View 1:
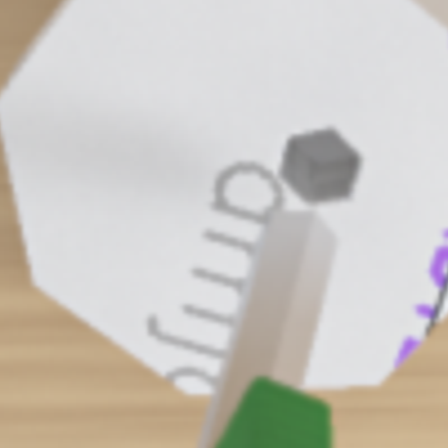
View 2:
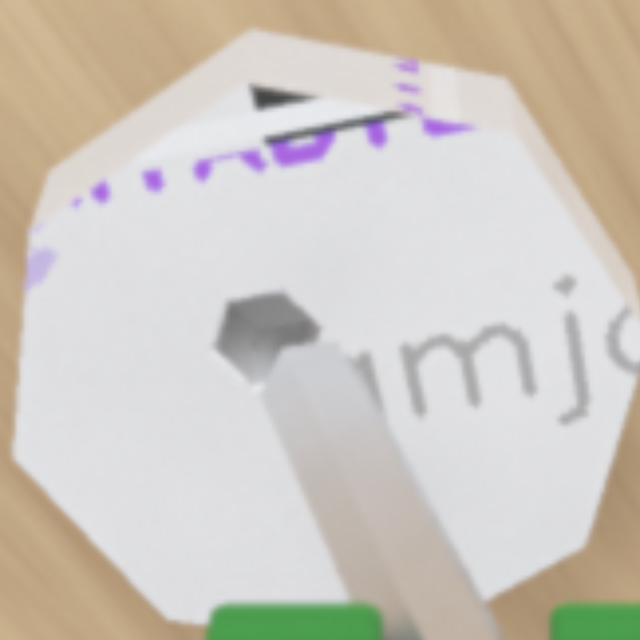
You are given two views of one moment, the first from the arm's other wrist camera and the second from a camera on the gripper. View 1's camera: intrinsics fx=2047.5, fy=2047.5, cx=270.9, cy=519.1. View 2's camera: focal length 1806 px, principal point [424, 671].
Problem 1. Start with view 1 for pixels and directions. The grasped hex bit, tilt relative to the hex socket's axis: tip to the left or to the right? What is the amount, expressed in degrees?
2° right

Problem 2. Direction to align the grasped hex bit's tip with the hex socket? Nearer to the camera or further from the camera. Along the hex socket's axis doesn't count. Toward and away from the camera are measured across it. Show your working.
View 1: tip at [299, 234], hex socket at [318, 167]
View 2: tip at [310, 383], hex socket at [267, 341]
Let g be the gap along the axis, d the offset away from view 1's camera, and s the offset to the right in view 1
s ≈ -0.4 mm
In view 1 it looks 6.3 mm out along the axis: 0.44 g + 0.9 d = 6.3
In view 2 it looks 2.7 mm out along the axis: 0.47 g - 0.34 d - 0.81 s = 2.7
Solving: g = 7.5 mm, d = 3.3 mm
Answer: Nearer

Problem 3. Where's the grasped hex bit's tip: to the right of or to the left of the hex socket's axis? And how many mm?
0.4 mm left

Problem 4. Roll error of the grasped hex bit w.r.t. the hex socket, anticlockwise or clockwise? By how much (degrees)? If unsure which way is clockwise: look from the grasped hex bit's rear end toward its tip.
11° clockwise

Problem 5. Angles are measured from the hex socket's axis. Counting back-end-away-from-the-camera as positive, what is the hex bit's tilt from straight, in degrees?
14 degrees

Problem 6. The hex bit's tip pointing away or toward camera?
toward
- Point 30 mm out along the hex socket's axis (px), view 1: [283, 326]
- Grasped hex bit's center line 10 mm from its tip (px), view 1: [279, 308]
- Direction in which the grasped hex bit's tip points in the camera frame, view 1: [0.18, -0.74, 0.64]
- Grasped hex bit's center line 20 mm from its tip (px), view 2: [379, 524]
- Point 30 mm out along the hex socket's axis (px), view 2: [248, 572]
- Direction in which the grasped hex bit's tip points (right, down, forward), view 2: [-0.27, -0.57, 0.78]
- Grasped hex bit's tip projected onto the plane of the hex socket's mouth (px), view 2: [312, 334]
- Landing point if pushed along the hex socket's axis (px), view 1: [307, 199]

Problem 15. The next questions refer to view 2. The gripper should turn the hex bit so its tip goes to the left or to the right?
So the tip goes to the right.
